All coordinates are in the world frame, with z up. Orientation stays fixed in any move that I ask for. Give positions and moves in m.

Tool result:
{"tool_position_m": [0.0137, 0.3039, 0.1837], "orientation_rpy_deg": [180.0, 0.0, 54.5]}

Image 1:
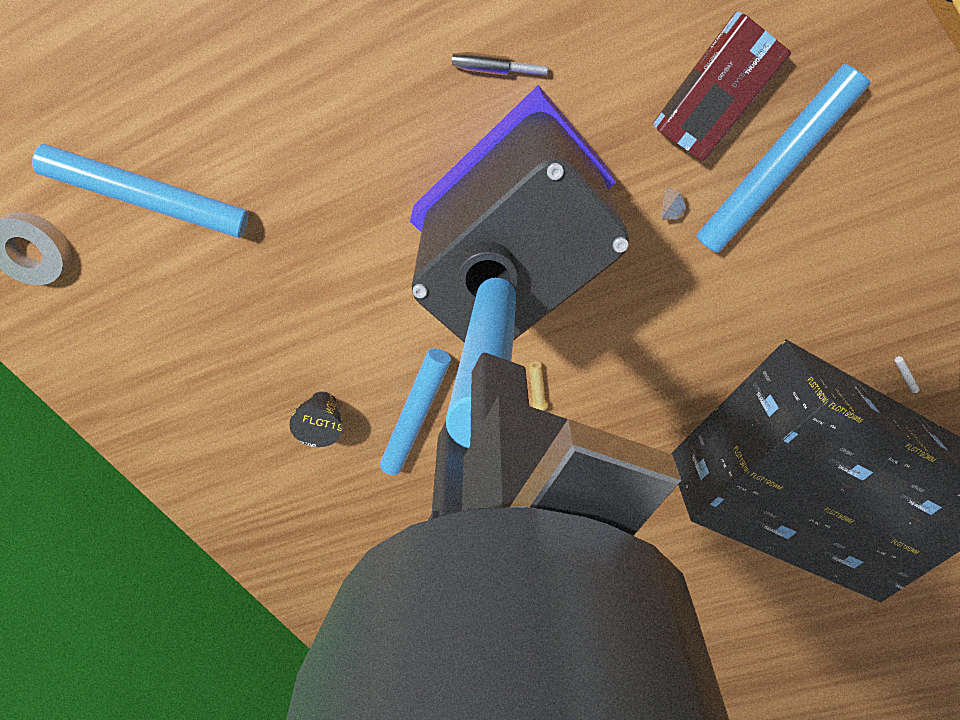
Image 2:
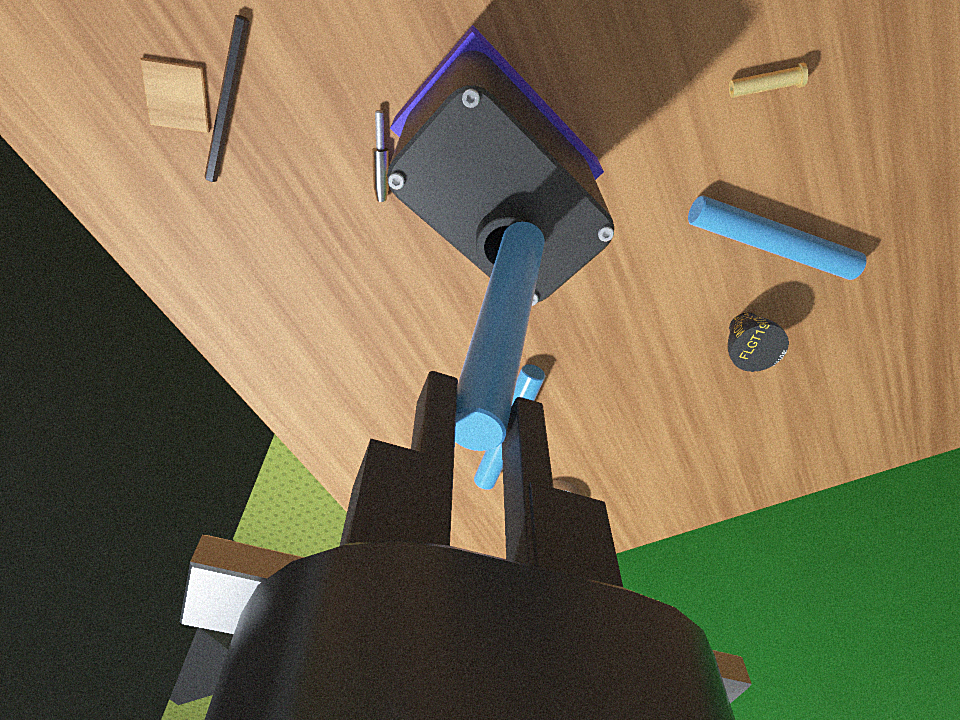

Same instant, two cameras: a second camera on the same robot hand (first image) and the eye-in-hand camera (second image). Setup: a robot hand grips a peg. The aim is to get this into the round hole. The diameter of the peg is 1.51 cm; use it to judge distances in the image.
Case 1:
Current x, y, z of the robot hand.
[0.0137, 0.3039, 0.1837]
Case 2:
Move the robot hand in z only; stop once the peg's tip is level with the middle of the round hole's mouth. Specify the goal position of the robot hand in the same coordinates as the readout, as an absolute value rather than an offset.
[0.0137, 0.3039, 0.1822]
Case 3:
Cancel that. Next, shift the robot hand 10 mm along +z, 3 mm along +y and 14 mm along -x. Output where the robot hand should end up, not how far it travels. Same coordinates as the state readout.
[-0.0003, 0.3069, 0.1937]
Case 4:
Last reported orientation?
[180.0, 0.0, 54.5]
